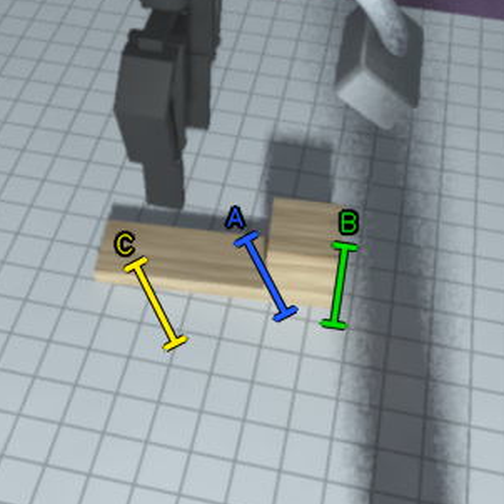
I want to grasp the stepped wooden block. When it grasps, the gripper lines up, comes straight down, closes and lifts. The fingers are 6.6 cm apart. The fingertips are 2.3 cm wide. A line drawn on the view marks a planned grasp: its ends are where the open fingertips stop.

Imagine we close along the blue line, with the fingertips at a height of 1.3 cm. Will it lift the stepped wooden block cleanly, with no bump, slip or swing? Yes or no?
No
